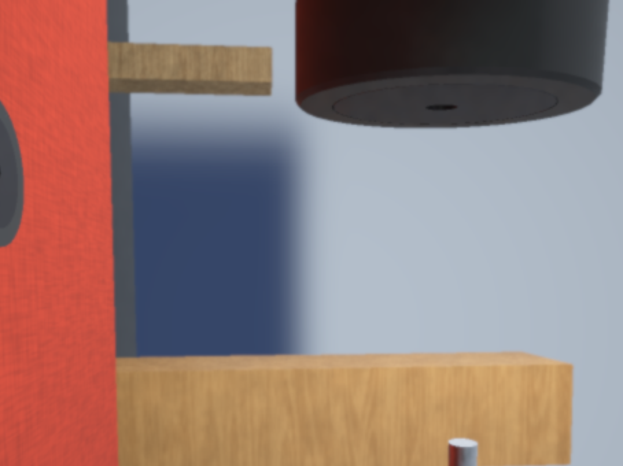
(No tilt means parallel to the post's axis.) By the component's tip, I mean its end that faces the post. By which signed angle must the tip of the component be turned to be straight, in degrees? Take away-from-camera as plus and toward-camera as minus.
-3°
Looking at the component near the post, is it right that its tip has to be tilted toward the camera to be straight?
Yes
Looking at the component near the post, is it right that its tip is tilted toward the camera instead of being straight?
No
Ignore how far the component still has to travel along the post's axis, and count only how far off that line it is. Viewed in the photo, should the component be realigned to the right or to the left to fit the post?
Right
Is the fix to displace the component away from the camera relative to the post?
Yes
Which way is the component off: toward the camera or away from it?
Toward the camera, 1.5 mm.
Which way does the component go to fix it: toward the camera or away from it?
Away from the camera, 1.5 mm.
